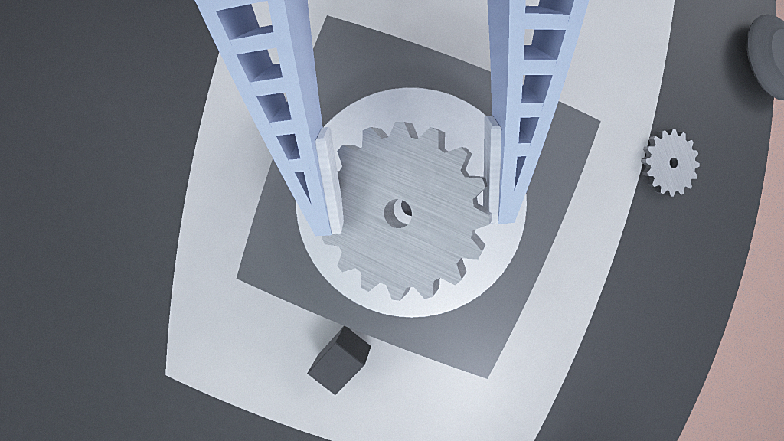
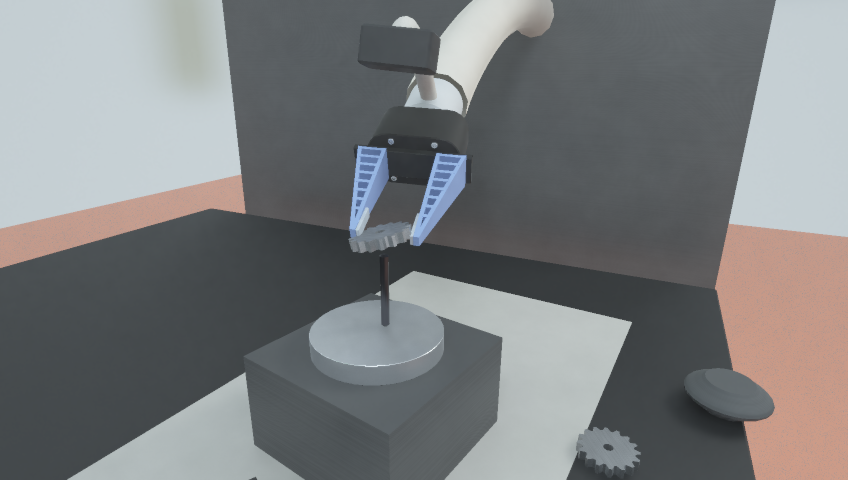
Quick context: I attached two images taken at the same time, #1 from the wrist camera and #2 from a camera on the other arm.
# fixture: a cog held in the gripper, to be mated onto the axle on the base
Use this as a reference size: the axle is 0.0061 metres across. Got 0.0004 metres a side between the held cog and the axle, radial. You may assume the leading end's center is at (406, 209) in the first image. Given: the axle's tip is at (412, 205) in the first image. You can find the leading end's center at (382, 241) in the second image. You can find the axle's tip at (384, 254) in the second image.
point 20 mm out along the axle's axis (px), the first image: (407, 215)
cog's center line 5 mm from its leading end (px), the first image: (400, 212)
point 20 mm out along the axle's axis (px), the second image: (383, 225)
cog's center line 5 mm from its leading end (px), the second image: (380, 234)
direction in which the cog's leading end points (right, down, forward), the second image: [0.22, 0.94, 0.26]
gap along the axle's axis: 0.009 m
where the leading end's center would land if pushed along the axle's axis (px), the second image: (382, 253)
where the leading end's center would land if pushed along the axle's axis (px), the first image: (408, 205)
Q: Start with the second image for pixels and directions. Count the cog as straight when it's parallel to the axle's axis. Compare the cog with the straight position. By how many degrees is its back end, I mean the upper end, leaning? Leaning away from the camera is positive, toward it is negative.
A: +4.1°
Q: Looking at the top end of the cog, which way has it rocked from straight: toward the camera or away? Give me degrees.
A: Away from the camera, 4.1°
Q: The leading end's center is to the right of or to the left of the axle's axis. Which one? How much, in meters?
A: 0.001 m left
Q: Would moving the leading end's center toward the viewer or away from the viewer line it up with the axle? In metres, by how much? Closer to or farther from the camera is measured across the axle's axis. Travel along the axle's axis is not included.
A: 0.000 m
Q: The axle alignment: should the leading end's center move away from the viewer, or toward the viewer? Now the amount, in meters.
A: 0.000 m
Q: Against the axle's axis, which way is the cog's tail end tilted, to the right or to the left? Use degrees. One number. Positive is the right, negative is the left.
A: -12.9
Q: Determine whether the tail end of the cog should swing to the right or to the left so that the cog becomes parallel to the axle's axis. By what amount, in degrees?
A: 12.9° right
